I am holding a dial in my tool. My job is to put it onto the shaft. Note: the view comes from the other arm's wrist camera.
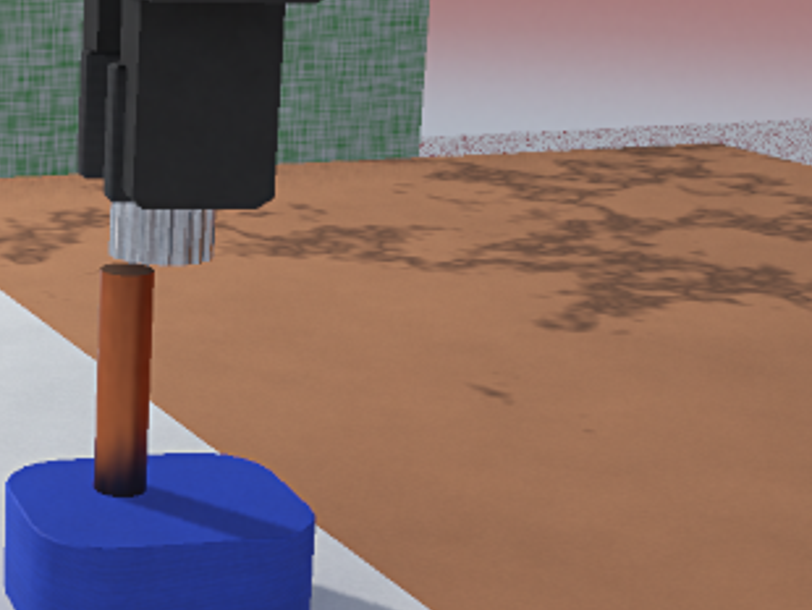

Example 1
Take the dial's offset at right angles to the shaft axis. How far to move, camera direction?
3 mm toward the camera.
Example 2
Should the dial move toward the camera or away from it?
toward
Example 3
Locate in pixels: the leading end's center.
(160, 255)
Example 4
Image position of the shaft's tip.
(127, 269)
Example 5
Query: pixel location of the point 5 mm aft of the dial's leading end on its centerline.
(162, 219)
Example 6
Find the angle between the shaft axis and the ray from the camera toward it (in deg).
76
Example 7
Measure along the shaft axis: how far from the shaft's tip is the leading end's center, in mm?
1 mm
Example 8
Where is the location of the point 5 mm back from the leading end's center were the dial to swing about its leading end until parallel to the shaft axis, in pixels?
(162, 219)
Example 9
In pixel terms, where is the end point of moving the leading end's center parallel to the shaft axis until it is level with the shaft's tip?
(160, 265)
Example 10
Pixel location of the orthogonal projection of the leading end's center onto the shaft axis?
(127, 259)
